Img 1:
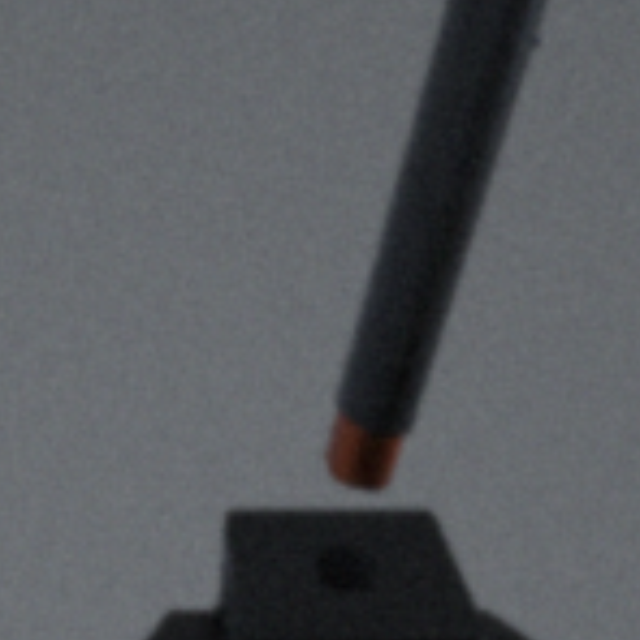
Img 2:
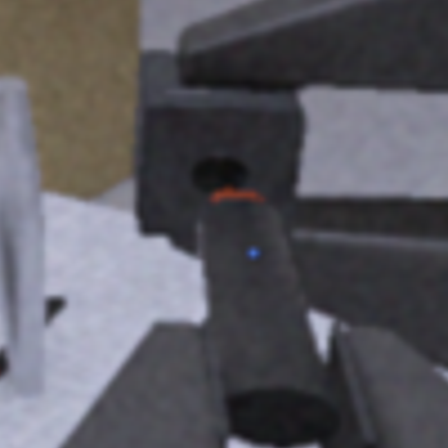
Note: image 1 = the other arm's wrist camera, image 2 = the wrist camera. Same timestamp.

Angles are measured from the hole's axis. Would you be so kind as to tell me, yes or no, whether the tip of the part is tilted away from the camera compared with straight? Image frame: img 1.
No
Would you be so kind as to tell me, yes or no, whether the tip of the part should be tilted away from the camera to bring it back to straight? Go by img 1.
Yes
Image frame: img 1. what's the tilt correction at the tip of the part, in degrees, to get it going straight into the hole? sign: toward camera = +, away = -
-5°
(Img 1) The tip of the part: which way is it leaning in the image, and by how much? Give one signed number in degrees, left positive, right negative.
9°
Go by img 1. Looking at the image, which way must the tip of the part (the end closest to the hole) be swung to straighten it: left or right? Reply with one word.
right
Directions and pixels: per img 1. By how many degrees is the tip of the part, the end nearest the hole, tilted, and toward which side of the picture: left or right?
9° to the left
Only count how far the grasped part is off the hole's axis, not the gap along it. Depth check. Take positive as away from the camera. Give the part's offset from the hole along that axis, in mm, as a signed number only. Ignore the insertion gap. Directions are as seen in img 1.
-1.5
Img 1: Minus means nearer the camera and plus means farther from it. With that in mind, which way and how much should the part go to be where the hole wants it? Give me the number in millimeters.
+1.5 mm
